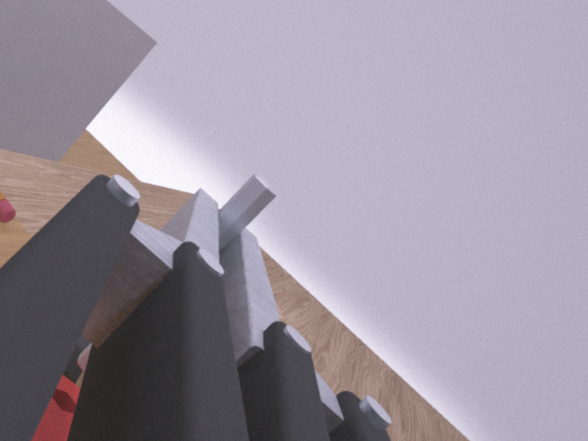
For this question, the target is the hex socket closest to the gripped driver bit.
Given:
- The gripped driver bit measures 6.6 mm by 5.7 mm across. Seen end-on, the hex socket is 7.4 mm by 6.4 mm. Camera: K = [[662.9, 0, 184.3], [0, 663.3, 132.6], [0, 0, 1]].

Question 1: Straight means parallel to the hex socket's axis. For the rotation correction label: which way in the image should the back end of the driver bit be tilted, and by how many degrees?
Left, 3°
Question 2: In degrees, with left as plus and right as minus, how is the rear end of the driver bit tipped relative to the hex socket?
-3°
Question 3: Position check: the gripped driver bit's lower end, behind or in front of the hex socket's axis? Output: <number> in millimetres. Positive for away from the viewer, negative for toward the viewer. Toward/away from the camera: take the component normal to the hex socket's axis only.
-3.6
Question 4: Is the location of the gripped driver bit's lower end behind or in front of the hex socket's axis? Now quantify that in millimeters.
3.6 mm in front
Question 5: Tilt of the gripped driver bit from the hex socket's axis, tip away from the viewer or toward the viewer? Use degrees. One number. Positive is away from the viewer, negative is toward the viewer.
1
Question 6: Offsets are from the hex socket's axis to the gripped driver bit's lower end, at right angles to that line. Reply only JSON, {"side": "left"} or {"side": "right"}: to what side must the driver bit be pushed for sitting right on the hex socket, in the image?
{"side": "right"}
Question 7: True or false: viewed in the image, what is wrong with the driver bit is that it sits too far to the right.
False
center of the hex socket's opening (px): (64, 400)
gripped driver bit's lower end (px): (87, 368)
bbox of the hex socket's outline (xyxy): [51, 388, 76, 413]
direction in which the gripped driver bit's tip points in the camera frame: [-0.68, 0.72, 0.11]
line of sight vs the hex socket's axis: 63°
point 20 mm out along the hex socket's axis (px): (122, 333)
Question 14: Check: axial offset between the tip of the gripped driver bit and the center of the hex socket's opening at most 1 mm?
no
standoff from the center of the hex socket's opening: 10.6 mm
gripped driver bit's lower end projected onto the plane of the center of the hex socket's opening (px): (56, 404)
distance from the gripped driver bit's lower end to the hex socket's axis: 3.7 mm
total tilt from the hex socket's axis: 3°
